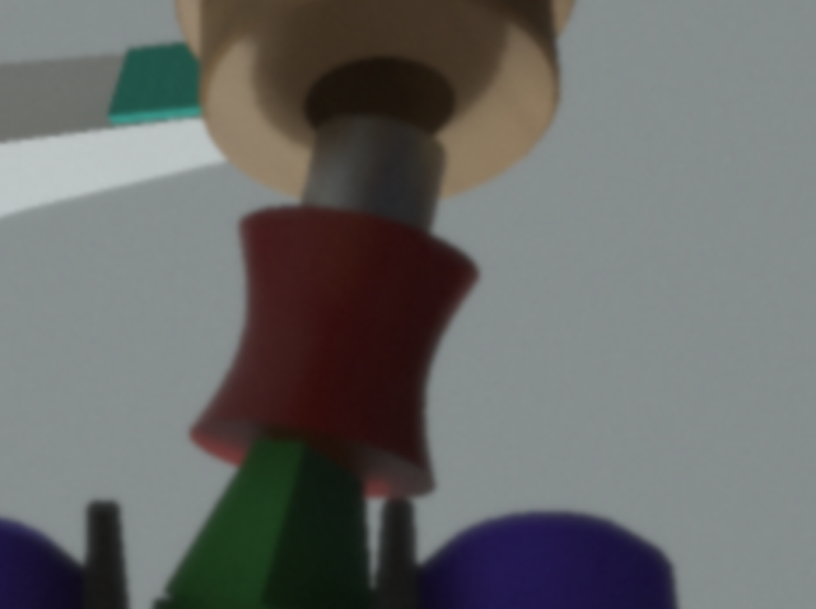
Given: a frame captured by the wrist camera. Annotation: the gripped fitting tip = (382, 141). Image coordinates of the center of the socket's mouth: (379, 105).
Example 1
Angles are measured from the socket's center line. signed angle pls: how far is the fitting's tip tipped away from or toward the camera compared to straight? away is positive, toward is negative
-16°
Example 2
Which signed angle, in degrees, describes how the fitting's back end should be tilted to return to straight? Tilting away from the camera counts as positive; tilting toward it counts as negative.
-16°
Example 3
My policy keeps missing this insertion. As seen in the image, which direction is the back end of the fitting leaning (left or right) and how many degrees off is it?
Left, 14 degrees
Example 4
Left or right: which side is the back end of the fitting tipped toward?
Left
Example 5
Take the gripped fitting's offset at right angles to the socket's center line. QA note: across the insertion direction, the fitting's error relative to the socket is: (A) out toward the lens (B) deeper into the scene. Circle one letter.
B
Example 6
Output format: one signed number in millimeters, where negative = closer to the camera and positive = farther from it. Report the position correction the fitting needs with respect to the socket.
-1
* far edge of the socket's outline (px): (381, 152)
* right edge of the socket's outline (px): (456, 101)
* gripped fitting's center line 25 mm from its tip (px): (286, 571)
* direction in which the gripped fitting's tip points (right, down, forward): [0.23, -0.94, 0.26]
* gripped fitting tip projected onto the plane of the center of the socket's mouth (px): (382, 121)
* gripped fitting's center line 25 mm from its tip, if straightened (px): (401, 533)
